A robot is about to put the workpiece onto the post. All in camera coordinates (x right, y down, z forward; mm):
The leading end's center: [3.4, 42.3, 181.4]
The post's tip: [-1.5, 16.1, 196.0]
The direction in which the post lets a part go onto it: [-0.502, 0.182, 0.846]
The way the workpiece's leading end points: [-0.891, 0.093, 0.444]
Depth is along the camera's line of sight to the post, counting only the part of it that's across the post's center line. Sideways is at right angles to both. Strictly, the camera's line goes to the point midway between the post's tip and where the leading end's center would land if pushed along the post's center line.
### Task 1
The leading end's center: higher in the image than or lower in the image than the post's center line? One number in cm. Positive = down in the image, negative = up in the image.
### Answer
2.85
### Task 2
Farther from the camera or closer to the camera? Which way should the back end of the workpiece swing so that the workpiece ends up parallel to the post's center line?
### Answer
closer
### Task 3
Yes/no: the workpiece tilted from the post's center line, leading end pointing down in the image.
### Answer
no
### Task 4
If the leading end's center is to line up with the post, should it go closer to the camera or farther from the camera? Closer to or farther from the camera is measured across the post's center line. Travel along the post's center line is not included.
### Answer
farther
